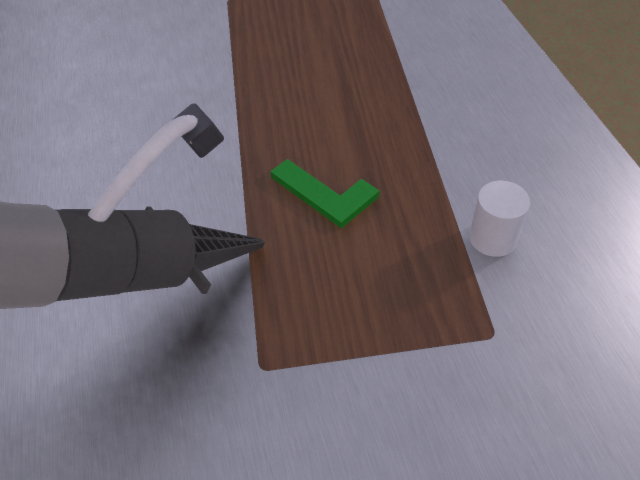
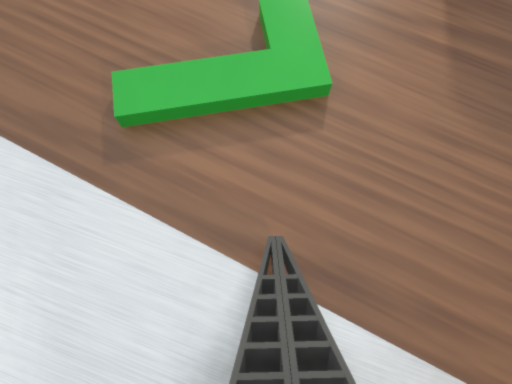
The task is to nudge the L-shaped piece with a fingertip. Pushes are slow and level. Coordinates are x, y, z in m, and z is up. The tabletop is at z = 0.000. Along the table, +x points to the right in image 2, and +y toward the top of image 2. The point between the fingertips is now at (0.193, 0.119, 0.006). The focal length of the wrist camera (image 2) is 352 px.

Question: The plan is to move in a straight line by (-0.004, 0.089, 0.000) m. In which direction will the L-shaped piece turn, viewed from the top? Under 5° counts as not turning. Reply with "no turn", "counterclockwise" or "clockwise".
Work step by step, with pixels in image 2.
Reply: The push goes from (275, 241) to (264, 73).
In image 2, it goes mostly up.
The center of mass is at (238, 69).
The push's line passes right of the center of mass.
Pushing up, right of the center of mass, turns it counterclockwise.
Answer: counterclockwise

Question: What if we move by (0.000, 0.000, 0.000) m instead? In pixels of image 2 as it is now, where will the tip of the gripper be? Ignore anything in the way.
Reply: (275, 241)

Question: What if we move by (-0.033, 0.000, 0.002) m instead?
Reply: (200, 240)

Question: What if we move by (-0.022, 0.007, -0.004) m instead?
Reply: (226, 227)

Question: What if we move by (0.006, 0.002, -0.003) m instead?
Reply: (287, 237)

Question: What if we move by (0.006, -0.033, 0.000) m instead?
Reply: (290, 320)
